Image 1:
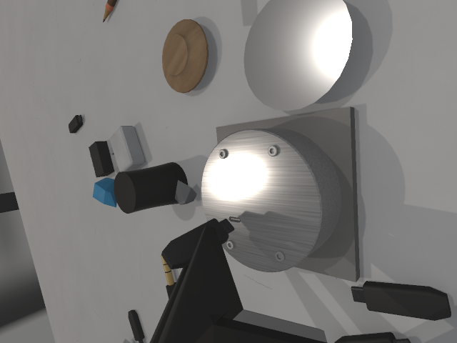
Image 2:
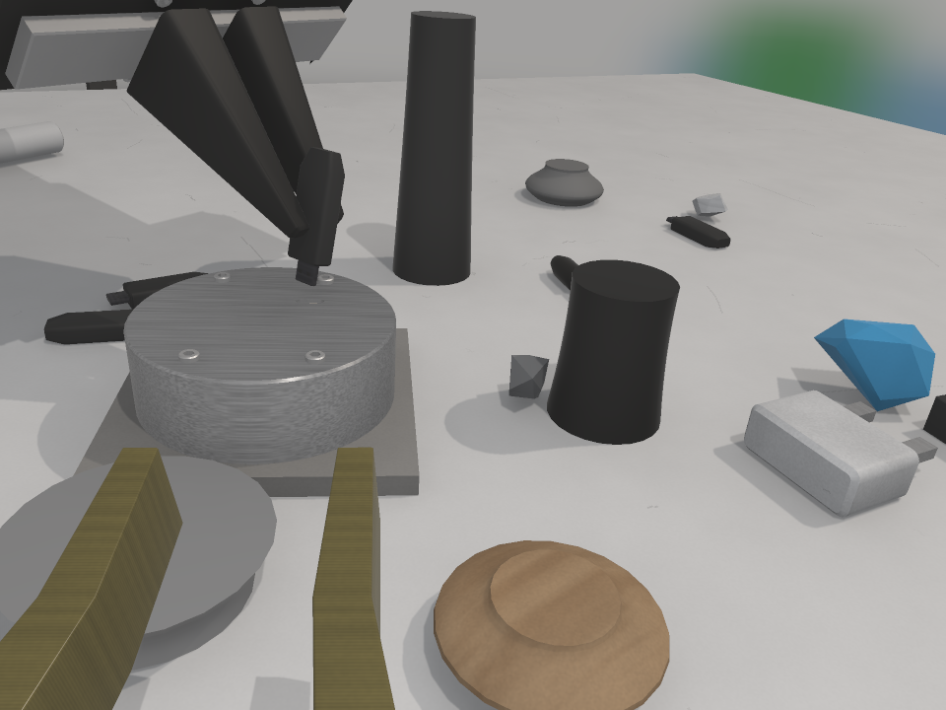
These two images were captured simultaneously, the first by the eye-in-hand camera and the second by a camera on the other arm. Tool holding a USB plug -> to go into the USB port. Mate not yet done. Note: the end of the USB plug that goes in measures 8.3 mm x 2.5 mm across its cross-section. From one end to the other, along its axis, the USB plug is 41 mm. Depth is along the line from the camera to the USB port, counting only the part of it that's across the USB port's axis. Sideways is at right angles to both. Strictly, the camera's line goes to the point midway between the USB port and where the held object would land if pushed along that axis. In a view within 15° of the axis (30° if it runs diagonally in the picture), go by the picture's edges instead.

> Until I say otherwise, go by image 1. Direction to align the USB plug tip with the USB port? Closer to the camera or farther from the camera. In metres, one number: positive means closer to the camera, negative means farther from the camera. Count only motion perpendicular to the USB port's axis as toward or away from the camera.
-0.0008
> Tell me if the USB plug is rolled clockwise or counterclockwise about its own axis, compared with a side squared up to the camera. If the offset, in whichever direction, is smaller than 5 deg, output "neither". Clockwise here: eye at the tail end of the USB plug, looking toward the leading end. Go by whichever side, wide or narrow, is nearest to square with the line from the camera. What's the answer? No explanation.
counterclockwise
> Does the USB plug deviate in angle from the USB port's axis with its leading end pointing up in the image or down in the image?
up
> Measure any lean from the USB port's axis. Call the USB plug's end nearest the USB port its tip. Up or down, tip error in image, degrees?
Up 6°
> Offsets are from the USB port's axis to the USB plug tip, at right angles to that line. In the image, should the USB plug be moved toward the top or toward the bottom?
Top
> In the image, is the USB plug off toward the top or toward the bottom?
Bottom
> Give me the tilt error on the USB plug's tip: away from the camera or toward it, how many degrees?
Toward the camera, 13°
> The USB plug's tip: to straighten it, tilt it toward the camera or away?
Away, by 13°.
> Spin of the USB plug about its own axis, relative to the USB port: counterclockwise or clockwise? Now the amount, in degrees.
43 deg clockwise
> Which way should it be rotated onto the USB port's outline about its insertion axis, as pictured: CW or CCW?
CCW
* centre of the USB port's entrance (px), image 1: (234, 219)
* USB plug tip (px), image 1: (229, 224)
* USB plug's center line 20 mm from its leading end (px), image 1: (201, 240)
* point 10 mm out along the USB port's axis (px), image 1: (223, 224)
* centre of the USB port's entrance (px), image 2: (310, 301)
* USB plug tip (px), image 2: (305, 282)
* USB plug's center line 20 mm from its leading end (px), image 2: (315, 219)
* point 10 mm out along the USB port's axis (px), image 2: (309, 271)
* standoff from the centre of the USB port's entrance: 0.0058 m
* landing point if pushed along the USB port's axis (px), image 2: (306, 299)
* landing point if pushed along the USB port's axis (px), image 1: (236, 221)
